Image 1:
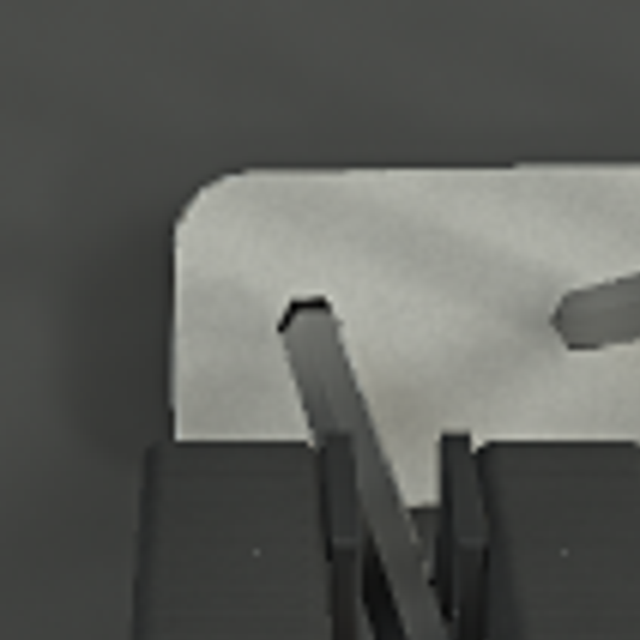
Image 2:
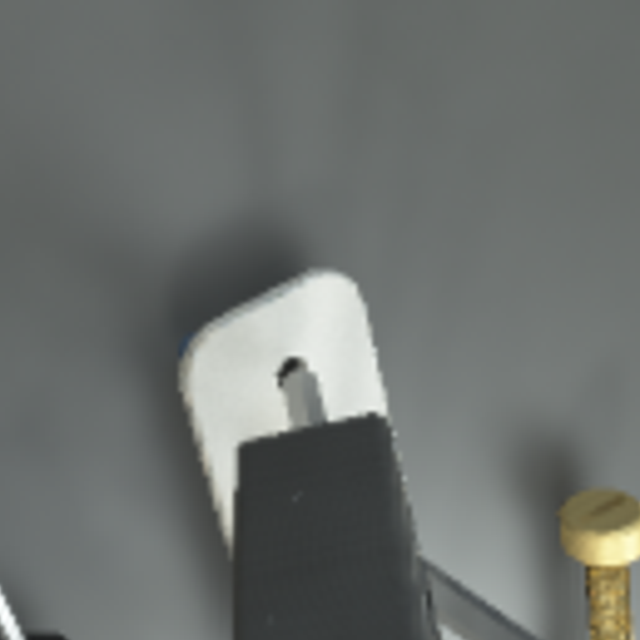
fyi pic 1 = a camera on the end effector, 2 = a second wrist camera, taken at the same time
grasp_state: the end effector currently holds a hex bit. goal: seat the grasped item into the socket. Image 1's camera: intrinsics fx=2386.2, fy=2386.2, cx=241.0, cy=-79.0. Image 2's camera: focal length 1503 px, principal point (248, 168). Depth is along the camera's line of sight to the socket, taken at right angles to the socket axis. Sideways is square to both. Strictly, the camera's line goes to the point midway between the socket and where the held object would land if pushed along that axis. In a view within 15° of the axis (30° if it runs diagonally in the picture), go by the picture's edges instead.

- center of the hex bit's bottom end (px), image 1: (312, 335)
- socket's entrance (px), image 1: (309, 326)
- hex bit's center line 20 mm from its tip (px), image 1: (347, 440)
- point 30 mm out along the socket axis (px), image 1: (343, 310)
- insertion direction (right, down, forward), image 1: [-0.07, 0.21, 0.98]
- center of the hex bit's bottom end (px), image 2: (300, 384)
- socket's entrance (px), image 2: (292, 373)
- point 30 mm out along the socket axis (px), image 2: (419, 451)
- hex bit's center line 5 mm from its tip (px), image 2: (304, 404)
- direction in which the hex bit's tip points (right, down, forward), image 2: [-0.09, -0.43, 0.90]
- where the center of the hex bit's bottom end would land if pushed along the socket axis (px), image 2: (287, 376)
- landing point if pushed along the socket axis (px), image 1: (308, 337)
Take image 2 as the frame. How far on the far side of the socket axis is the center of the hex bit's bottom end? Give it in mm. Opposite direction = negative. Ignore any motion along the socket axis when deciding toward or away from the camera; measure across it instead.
-0.6
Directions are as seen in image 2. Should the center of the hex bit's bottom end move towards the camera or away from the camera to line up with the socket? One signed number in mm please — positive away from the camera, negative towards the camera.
0.6
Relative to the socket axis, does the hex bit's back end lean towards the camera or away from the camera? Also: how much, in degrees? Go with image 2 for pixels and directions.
15° towards
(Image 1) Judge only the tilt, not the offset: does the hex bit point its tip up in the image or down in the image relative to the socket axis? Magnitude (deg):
28° up
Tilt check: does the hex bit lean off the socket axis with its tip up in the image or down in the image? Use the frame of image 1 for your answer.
up
